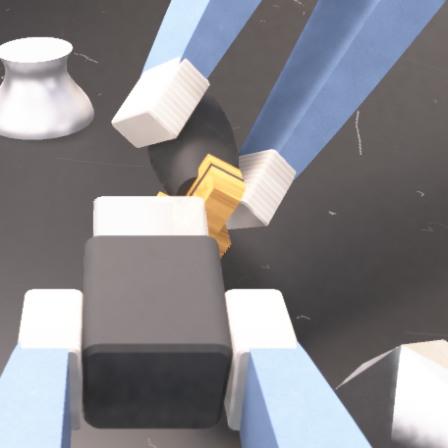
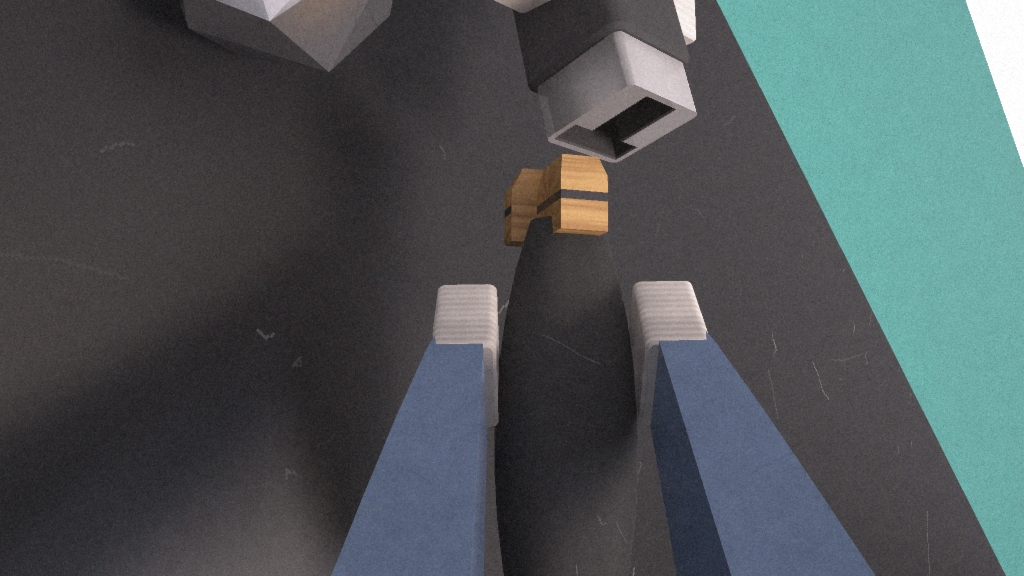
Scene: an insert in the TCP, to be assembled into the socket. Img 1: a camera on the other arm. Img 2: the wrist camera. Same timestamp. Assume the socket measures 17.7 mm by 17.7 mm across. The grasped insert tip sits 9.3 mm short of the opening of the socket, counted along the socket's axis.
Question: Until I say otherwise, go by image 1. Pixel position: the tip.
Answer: (209, 220)
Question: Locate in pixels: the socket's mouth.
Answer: (147, 236)
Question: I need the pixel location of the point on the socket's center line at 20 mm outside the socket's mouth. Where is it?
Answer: (144, 171)
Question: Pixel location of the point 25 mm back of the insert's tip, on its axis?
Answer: (197, 171)
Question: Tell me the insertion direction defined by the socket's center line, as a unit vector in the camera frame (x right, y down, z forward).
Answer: [0.00, 0.73, -0.68]
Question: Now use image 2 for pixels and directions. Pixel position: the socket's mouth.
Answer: (622, 127)
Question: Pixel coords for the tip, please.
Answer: (566, 166)
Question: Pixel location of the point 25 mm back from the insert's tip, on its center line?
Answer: (566, 309)
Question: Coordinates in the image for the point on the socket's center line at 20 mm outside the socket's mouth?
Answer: (646, 224)
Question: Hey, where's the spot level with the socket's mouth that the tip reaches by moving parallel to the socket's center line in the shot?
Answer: (556, 120)
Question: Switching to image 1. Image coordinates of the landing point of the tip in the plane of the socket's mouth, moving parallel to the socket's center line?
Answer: (213, 252)
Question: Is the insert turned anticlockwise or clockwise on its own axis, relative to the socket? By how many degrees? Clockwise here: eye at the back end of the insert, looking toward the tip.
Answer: 28.4° anticlockwise
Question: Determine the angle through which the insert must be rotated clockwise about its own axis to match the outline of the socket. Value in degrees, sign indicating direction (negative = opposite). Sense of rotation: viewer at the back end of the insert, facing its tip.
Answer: 28.4
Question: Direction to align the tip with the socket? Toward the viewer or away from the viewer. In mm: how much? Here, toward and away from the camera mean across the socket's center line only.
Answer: 6 mm toward
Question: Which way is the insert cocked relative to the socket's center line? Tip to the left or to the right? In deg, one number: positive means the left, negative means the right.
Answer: -2.2
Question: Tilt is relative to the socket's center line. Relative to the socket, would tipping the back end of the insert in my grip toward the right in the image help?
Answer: Yes
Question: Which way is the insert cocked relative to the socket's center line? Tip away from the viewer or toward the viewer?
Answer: Toward
